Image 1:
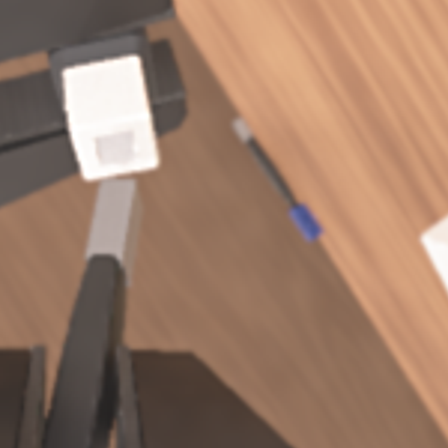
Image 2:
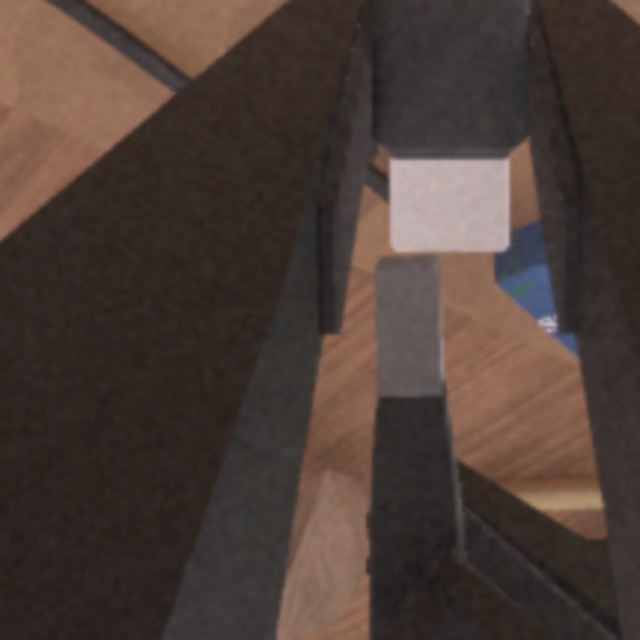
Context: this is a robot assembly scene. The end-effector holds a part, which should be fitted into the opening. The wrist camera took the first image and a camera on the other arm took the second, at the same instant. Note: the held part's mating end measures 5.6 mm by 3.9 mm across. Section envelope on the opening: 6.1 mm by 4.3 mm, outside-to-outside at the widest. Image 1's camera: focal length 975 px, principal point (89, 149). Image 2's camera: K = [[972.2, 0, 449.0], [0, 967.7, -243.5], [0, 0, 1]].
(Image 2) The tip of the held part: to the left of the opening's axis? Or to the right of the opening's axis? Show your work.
Tip at (407, 261), opening at (449, 225)
Gap along the axis ≈ 3.2 mm
Pushed straight in, it lands at (407, 227)
Its miss has a component of 42.4 px to the left
Scale that way ≈ 11.02 px/mm
Offset = 42.4 / 11.02 = 3.8 mm
Answer: Left
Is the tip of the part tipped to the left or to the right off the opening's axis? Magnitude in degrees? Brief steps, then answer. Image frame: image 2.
Tip at (407, 261)
20 mm back along its center line: (415, 513)
If it were straight, that would be at (407, 471)
The difference has a component of 9.3 px to the right
At about 11.24 px/mm, that's 9.3 / 11.24 = 0.8 mm
Its back end leans asin(0.8 / 20) = 2° that way, so its tip points to the left
Answer: Left, 2°
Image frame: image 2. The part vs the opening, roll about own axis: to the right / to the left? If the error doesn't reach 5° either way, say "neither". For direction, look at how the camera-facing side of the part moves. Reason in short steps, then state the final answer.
Across its tip, its midline runs from (376, 262) to (438, 260)
Matched to the opening, that would run from (376, 262) to (438, 259)
So it's rolled about 2° to the left
Answer: neither
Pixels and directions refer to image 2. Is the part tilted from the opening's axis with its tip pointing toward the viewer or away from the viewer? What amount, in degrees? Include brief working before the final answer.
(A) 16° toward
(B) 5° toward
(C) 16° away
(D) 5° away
Tip at (407, 261)
20 mm back along its center line: (415, 513)
If it were straight, that would be at (407, 471)
The difference has a component of 50.8 px toward the viewer
At about 9.06 px/mm, that's 50.8 / 9.06 = 5.6 mm
Its back end leans asin(5.6 / 20) = 16° that way, so its tip points away from the viewer
Answer: C
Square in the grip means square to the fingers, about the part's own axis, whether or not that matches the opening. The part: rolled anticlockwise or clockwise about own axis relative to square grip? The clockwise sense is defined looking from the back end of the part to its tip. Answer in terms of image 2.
Anticlockwise
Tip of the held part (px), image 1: (122, 192)
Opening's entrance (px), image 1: (116, 149)
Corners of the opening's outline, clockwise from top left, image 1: (93, 137), (132, 130), (138, 160), (101, 167)
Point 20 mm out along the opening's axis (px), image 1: (143, 314)
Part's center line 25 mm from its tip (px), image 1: (84, 405)
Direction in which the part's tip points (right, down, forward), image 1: [0.17, -0.81, 0.57]
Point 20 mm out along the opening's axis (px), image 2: (449, 436)
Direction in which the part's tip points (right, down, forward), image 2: [-0.05, -0.97, 0.23]
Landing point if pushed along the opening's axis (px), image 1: (118, 168)
